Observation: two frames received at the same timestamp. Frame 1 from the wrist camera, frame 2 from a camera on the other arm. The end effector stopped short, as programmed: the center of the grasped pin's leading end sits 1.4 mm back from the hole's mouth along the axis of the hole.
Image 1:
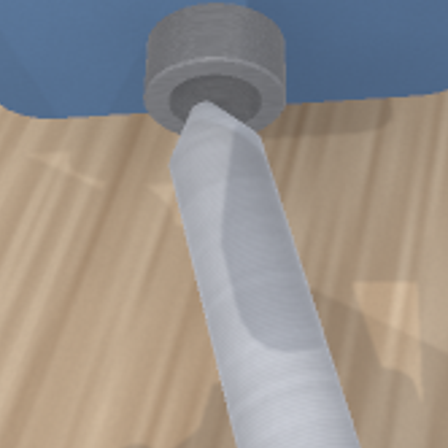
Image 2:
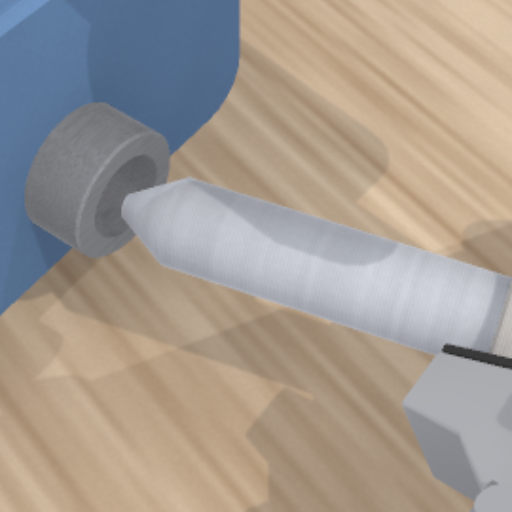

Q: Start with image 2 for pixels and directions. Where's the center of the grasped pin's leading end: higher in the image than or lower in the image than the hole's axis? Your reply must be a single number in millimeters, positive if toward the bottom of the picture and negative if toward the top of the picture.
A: 1.1

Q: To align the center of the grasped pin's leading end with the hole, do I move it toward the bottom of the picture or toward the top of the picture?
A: up
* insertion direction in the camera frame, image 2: [-0.82, -0.47, 0.33]
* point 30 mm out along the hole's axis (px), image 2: [302, 301]
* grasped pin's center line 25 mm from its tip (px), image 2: [295, 259]
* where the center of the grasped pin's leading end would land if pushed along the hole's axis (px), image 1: [203, 100]
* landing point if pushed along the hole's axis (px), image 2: [118, 200]
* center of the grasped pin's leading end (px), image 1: [202, 109]
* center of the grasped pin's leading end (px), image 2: [126, 205]
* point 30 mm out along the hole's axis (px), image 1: [211, 316]

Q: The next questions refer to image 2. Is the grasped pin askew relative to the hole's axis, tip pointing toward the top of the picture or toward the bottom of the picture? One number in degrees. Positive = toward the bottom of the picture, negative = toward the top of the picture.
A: 13
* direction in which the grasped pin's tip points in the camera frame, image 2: [-0.94, -0.29, 0.19]

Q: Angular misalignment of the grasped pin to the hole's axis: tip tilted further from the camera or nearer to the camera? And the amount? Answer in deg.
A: 7° nearer

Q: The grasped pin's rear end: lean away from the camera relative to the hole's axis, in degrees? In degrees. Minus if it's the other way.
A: 7
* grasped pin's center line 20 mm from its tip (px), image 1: [239, 238]
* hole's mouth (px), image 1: [215, 102]
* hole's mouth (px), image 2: [126, 196]

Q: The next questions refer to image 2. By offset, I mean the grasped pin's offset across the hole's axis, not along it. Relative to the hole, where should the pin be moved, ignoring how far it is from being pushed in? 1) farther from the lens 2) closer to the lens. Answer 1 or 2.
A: 1

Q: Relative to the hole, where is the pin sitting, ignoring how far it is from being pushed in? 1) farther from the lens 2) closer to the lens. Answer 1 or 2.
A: 2

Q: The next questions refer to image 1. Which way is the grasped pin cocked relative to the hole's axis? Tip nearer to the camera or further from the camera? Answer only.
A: further

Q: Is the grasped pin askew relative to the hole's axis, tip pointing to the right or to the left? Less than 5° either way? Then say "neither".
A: left
